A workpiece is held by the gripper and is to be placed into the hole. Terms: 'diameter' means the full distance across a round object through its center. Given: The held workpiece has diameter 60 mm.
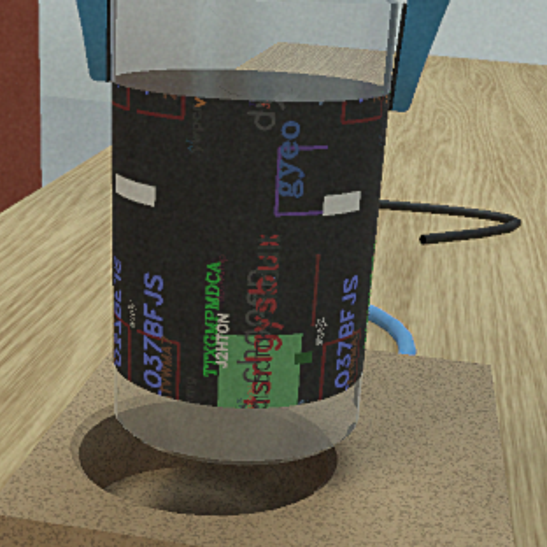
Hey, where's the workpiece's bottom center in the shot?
(235, 414)
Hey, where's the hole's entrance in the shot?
(204, 446)
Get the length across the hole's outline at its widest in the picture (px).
250
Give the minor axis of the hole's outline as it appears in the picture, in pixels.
116
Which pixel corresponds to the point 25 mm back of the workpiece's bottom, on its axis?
(240, 317)
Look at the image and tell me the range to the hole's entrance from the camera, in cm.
25.4 cm
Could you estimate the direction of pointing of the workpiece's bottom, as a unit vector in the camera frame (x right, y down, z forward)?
[-0.04, 0.91, 0.41]
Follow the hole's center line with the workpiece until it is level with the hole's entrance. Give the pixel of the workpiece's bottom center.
(233, 442)
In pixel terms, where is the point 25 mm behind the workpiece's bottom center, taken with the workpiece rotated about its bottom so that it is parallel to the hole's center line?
(242, 319)
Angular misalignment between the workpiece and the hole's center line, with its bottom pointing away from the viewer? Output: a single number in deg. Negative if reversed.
-2
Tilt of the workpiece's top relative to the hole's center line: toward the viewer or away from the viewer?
away
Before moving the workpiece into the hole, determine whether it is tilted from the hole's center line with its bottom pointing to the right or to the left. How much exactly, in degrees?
2° right
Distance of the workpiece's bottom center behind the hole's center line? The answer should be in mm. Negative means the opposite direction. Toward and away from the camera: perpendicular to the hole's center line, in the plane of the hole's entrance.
+2.9
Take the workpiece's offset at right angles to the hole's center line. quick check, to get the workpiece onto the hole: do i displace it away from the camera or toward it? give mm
toward the camera, 2.9 mm
